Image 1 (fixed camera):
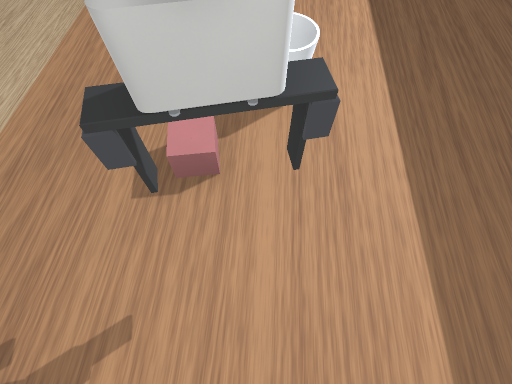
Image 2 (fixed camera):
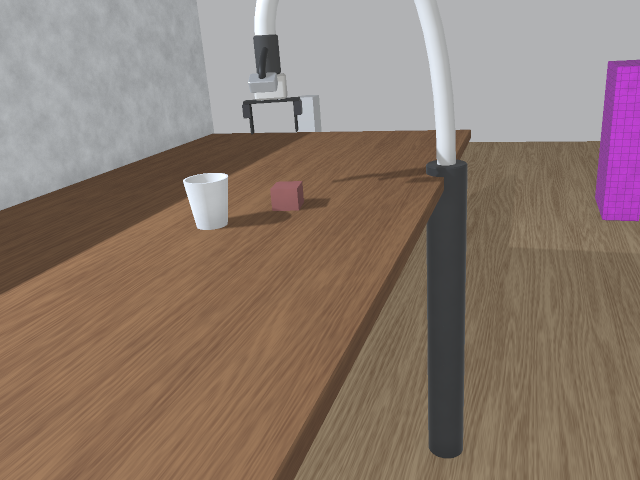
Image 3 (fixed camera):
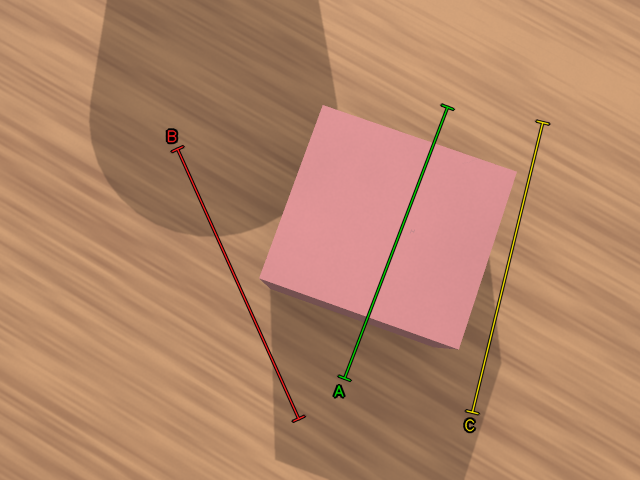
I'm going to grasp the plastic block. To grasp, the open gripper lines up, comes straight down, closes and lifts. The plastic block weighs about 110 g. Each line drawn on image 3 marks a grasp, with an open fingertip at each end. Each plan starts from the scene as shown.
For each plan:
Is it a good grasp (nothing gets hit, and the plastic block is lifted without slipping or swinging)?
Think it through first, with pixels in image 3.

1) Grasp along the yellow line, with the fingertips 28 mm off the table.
Open fingertips: (472, 412) and (542, 122)
Way in: clear.
The fingers overlap it by 15 mm from their tips.
They only catch its edge, so the first finger pushes it aside.
Answer: No.

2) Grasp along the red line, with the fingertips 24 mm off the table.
Open fingertips: (177, 149) and (298, 418)
Way in: clear.
The fingers overlap it by 18 mm from their tips.
They meet a corner or a slope.
That's too steep for friction to hold.
Answer: No.
